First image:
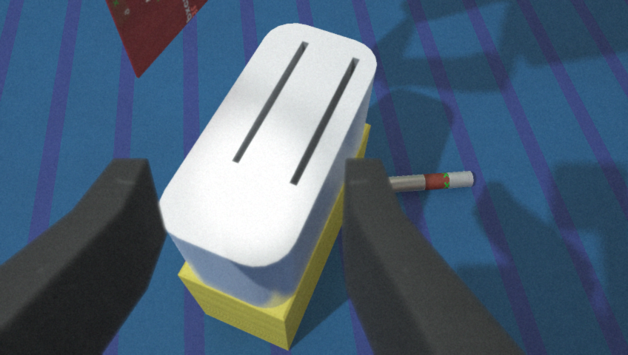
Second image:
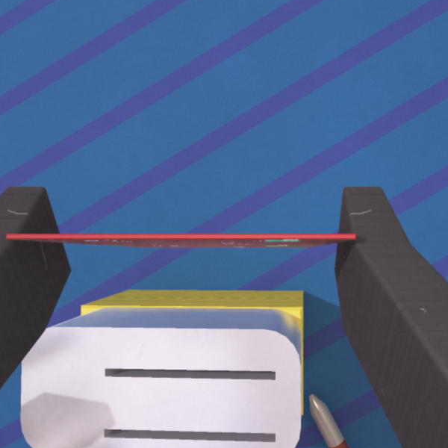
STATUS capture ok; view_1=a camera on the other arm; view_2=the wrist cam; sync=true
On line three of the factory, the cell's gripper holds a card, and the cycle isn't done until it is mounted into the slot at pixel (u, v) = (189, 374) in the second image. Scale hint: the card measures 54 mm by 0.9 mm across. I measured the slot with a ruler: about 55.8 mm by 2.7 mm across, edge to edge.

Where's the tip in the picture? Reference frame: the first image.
(181, 28)
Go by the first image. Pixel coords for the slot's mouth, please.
(273, 97)
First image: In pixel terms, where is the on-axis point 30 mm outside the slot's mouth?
(267, 28)
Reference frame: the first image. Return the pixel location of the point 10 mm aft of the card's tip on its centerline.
(175, 4)
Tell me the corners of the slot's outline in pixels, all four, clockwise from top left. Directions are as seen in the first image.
(302, 40), (309, 43), (238, 164), (230, 161)
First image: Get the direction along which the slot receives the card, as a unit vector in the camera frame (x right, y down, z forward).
[-0.02, 0.49, 0.87]
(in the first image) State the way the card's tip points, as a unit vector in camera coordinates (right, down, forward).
[-0.01, 0.56, 0.83]
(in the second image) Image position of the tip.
(226, 246)
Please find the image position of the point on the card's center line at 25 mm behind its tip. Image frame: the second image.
(218, 244)
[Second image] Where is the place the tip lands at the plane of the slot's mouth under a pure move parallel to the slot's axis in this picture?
(227, 245)
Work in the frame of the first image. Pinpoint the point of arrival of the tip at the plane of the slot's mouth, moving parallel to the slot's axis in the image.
(184, 36)
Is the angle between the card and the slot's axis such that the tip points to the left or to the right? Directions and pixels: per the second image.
Left
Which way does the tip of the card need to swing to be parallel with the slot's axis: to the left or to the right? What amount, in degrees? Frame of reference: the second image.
Right, 4 degrees
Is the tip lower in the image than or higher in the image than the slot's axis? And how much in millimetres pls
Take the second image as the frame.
Higher, 41.4 mm
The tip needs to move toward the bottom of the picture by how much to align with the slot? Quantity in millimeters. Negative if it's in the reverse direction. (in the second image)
41.4
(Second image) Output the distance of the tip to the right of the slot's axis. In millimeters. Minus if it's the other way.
12.4
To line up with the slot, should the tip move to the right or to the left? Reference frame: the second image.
Left
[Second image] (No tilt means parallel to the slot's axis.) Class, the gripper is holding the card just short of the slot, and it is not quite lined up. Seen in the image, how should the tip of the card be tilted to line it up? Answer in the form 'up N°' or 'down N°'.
up 3°
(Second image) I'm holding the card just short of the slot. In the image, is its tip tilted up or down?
Down
